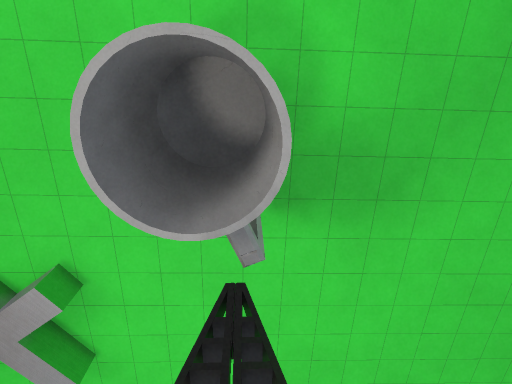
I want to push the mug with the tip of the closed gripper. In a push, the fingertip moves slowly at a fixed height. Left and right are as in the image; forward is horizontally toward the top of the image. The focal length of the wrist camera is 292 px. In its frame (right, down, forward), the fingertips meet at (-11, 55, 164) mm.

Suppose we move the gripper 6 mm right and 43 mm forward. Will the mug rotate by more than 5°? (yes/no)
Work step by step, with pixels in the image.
The push goes from (235, 290) to (244, 220).
In the image, it goes mostly up.
The center of mass is at (208, 133). Projected to the push's height, it's at (199, 147).
The push's line passes right of the center of mass.
Pushing up, right of the center of mass, turns it counterclockwise.
Answer: yes

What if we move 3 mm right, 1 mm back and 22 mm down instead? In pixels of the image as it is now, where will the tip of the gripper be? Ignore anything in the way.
(241, 268)

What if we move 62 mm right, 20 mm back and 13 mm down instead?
(334, 298)

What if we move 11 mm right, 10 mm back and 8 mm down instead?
(255, 293)

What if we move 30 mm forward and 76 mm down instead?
(237, 191)
